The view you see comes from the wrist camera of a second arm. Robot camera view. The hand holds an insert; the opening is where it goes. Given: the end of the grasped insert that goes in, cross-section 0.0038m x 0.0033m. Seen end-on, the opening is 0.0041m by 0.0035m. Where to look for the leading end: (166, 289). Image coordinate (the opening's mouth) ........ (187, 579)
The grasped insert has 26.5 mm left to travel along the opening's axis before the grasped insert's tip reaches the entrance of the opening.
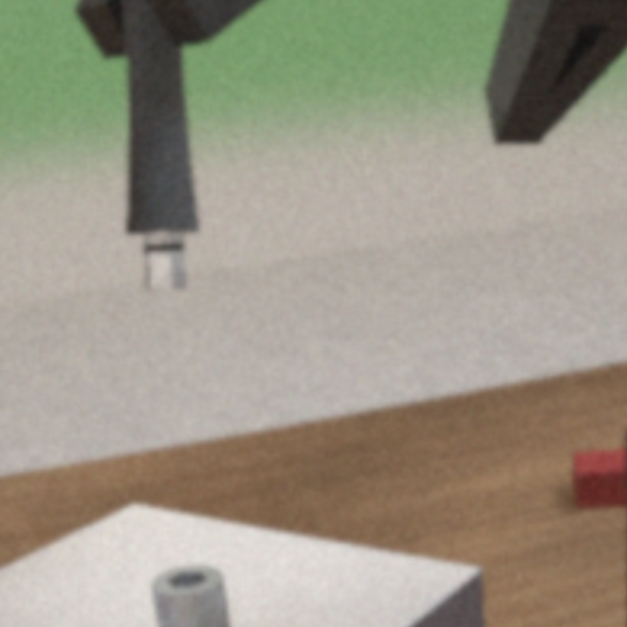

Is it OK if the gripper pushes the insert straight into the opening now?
No. Swing the insert's rear end 5 deg left and 11 deg towards the camera, pivoting on its leading end. Move the insert 1.6 mm left and 4.5 mm towards the camera. Then slide it straight in.
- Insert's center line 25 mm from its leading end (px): (153, 19)
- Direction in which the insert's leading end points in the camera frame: [0.05, 1.00, 0.03]
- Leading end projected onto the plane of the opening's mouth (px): (201, 558)
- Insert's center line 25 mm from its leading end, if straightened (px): (129, 14)
